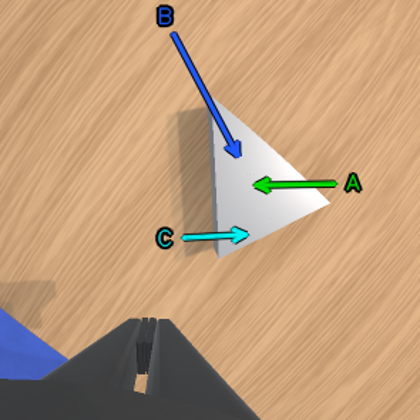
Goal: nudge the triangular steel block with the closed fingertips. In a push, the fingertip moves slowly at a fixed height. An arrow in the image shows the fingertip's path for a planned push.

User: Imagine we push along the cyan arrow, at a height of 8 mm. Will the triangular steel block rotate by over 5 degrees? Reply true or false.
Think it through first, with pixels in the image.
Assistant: The push goes from (184, 237) to (245, 234).
In the image, it goes mostly right.
The center of mass is at (250, 185).
The push's line passes below the center of mass.
Pushing right, below the center of mass, turns it counterclockwise.
Answer: true
